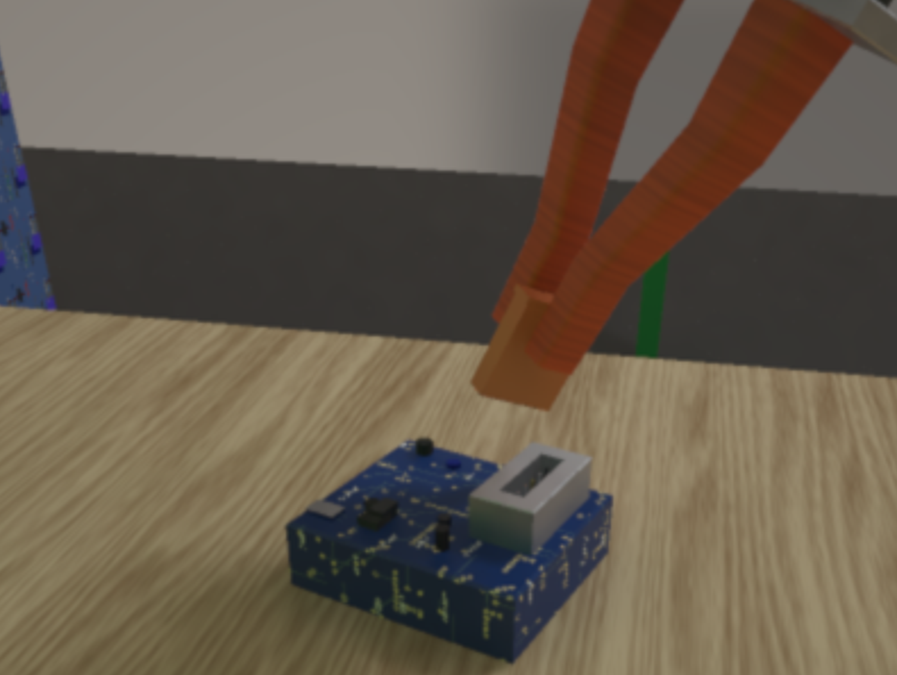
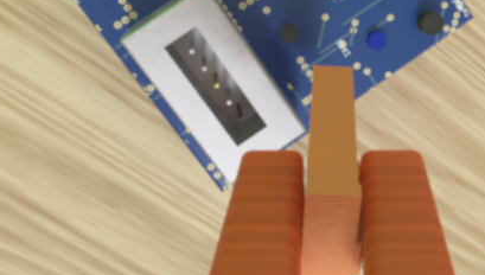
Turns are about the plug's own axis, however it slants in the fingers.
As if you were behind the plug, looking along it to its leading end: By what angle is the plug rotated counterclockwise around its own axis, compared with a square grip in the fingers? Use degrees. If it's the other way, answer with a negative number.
-3.7
